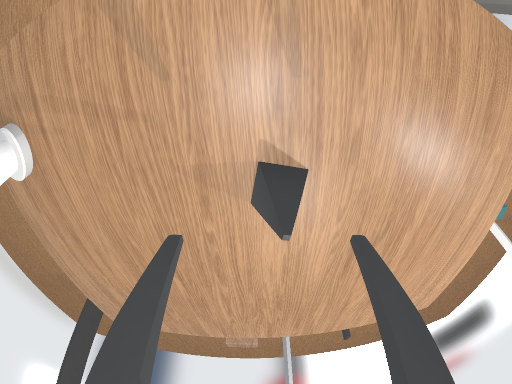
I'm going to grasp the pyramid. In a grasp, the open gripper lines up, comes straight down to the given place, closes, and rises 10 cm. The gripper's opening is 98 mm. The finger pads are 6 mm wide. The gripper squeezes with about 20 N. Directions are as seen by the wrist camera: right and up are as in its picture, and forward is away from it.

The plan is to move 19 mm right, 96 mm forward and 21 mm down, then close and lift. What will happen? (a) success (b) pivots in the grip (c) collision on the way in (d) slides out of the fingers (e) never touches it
e

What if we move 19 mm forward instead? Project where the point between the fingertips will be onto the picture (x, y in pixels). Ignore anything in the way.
(267, 233)

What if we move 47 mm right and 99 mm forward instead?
(308, 218)

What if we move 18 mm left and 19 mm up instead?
(236, 205)

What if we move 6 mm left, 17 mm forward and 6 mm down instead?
(257, 243)

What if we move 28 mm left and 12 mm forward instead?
(221, 235)

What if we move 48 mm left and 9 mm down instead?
(184, 253)

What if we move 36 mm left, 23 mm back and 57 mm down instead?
(202, 345)

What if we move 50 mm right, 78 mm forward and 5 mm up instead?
(317, 214)
